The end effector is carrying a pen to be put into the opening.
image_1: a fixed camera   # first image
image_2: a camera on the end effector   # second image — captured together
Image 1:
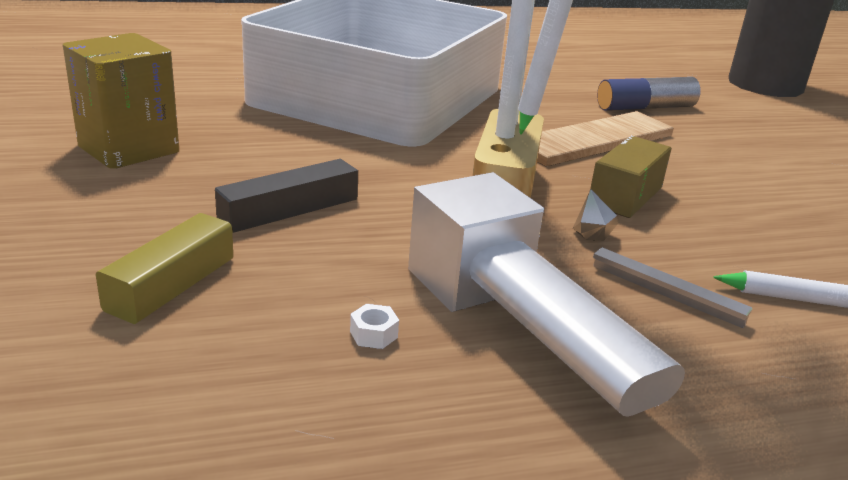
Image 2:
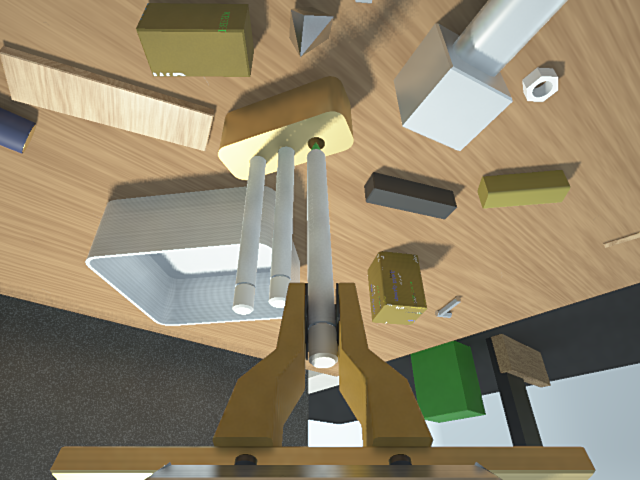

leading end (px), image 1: (520, 134)
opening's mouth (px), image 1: (500, 148)
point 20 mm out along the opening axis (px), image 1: (505, 109)
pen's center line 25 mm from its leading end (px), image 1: (534, 87)
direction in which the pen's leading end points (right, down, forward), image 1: [-0.20, 0.80, 0.57]
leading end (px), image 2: (315, 143)
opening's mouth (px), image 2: (316, 143)
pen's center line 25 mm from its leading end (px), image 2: (316, 171)
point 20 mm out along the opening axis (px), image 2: (316, 169)
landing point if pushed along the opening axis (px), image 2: (315, 130)
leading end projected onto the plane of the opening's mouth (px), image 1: (518, 153)
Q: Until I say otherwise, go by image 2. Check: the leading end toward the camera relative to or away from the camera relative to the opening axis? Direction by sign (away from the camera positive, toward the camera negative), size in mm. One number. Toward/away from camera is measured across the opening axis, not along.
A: -9.5
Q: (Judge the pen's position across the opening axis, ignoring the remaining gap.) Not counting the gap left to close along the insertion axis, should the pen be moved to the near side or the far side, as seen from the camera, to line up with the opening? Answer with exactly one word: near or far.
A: far
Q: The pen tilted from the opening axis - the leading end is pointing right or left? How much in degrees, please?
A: 1° left
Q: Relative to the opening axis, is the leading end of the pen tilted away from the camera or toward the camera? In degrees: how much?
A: 9° away
